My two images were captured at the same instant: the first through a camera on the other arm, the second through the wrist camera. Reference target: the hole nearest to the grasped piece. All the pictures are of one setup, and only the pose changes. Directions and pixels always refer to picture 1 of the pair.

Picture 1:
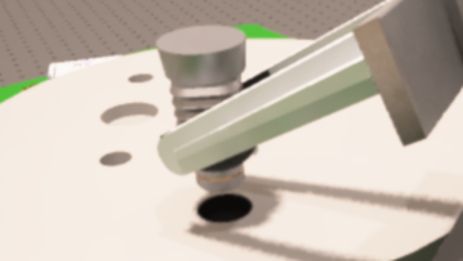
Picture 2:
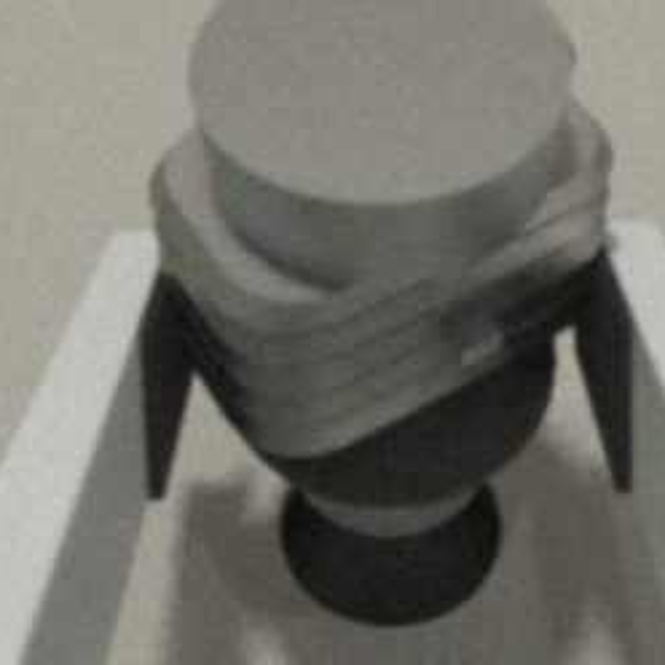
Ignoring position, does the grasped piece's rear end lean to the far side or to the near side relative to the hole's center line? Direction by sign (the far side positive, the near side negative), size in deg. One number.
0
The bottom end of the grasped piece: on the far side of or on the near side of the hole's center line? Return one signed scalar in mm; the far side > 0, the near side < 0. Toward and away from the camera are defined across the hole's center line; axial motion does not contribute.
0
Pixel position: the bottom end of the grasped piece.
(221, 180)

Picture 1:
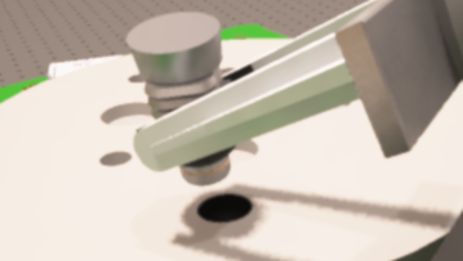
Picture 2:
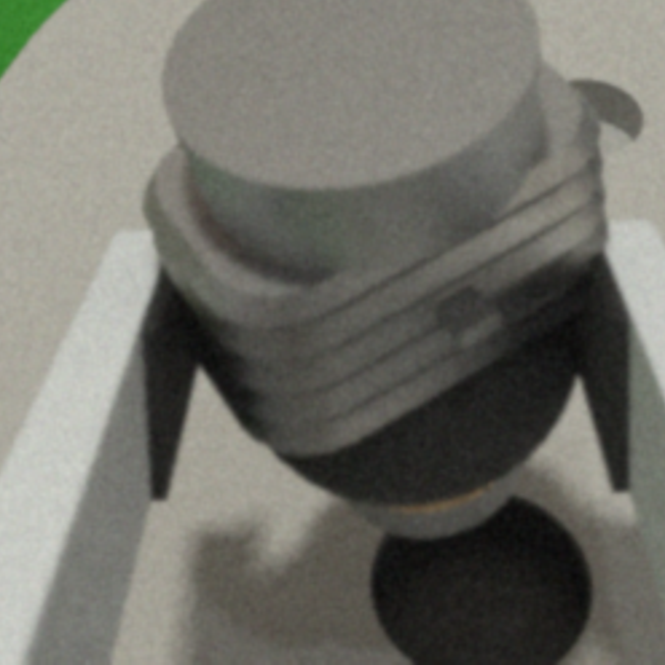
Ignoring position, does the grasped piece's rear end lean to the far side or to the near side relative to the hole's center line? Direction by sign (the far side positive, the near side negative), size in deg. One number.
-6
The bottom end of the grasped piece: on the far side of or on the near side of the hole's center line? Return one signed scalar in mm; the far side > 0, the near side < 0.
-3
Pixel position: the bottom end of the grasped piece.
(206, 171)

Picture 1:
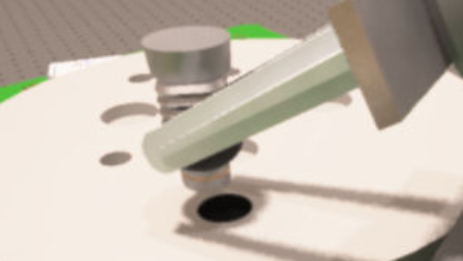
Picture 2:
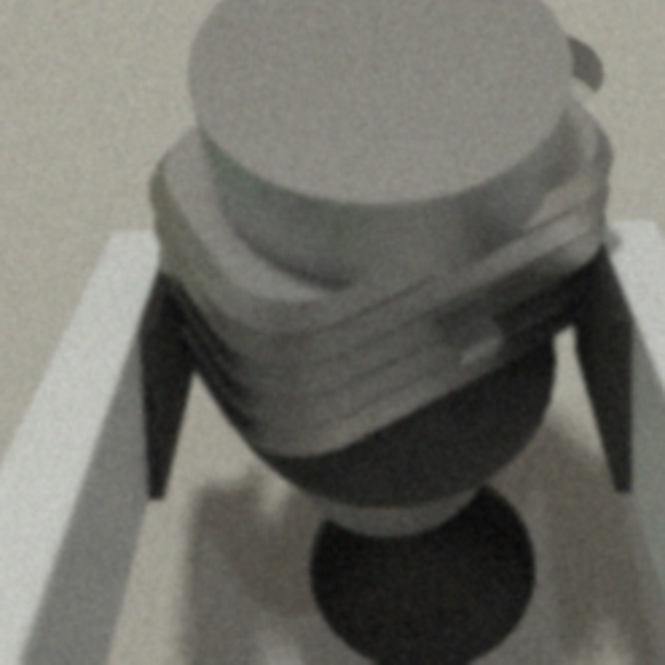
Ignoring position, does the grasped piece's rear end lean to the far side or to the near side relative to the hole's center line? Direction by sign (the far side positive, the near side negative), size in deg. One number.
2
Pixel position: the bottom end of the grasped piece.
(207, 180)
